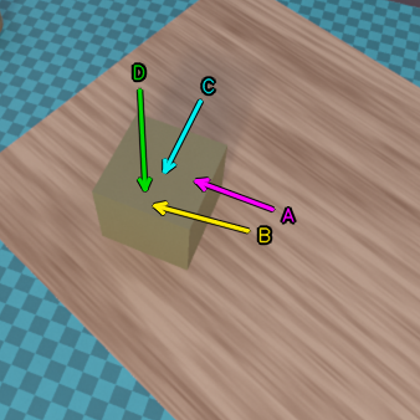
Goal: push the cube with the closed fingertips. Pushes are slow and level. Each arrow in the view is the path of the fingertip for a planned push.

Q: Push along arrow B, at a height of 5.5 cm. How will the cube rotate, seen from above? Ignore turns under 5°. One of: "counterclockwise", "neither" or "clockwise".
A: clockwise
